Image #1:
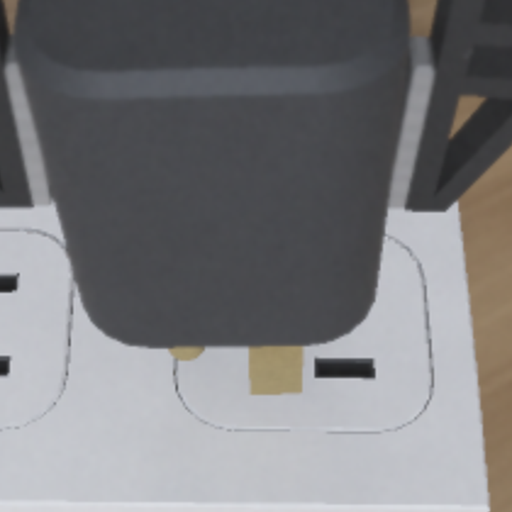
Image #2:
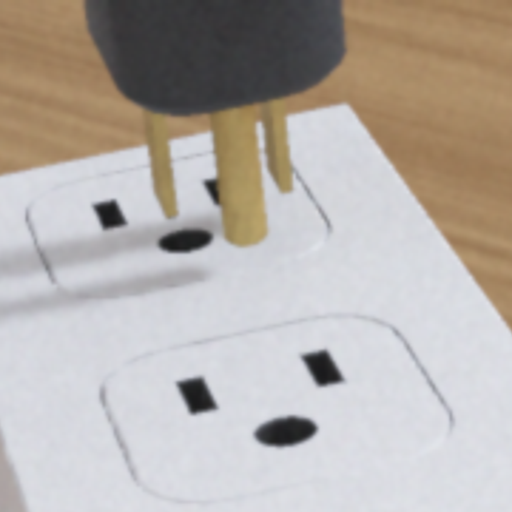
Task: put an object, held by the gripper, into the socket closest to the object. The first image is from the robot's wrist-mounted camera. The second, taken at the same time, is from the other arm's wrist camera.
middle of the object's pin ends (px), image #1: (233, 345)
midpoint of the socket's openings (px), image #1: (303, 324)
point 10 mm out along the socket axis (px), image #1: (308, 282)
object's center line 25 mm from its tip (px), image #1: (226, 229)
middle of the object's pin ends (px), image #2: (234, 215)
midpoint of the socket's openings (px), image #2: (174, 220)
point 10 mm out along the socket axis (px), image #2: (162, 134)
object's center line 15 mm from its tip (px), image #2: (218, 83)
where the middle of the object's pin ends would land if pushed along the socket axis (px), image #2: (237, 242)
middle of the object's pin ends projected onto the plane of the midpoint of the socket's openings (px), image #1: (233, 358)
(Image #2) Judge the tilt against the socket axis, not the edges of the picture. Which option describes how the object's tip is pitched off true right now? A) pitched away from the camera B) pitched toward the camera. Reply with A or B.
A
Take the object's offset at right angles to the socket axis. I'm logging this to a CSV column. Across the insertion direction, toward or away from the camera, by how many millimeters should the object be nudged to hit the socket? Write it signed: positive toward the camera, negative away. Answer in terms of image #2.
-8
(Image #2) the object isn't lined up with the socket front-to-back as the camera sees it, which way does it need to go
back, away from the camera
